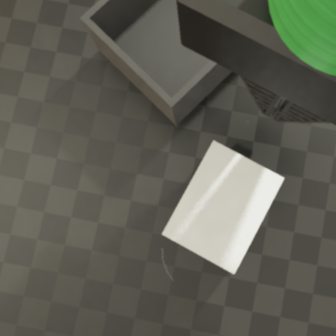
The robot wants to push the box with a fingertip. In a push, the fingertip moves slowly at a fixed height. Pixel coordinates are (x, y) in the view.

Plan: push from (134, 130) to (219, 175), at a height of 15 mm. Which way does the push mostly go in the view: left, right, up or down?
right

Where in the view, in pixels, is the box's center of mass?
(222, 206)

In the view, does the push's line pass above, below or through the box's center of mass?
Above it

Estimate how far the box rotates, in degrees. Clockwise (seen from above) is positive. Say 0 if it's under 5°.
21
